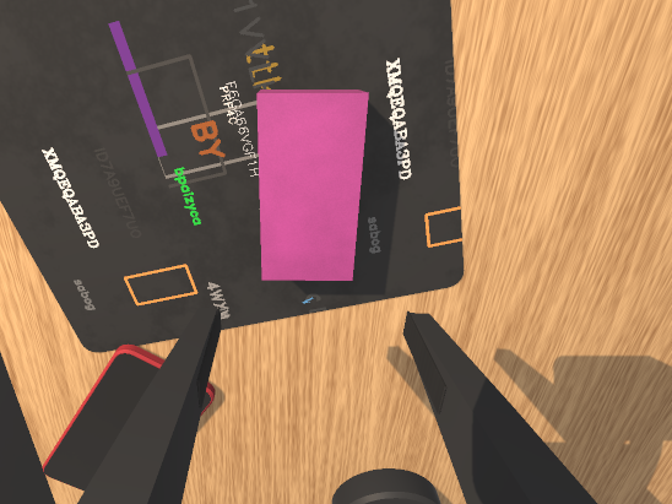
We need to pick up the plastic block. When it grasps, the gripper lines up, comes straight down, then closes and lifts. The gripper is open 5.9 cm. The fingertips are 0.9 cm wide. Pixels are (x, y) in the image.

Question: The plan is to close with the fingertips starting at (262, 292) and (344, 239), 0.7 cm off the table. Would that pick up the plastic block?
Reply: No.
